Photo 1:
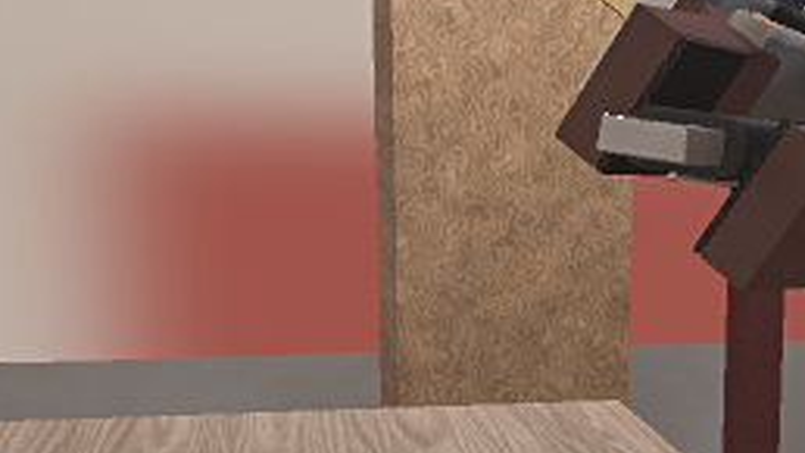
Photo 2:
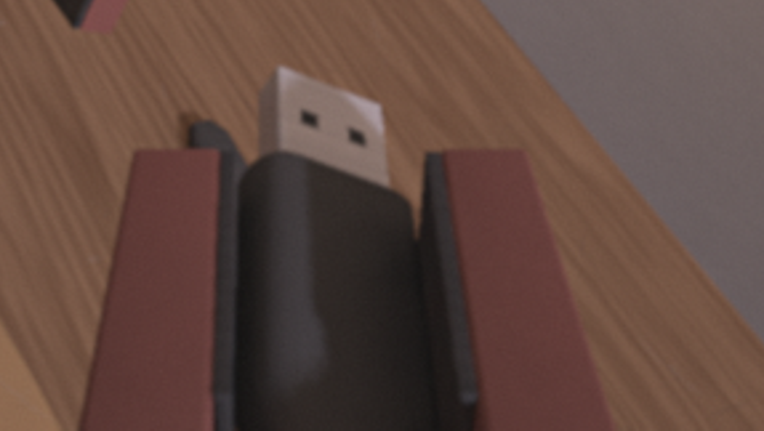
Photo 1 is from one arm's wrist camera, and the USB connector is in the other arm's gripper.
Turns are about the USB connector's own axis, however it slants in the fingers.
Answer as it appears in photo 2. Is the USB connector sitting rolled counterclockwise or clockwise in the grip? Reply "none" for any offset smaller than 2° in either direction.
Clockwise

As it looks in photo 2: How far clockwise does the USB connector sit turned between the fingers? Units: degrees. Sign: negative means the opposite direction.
28

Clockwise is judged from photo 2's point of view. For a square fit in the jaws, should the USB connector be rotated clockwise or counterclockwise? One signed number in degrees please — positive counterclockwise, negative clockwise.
28
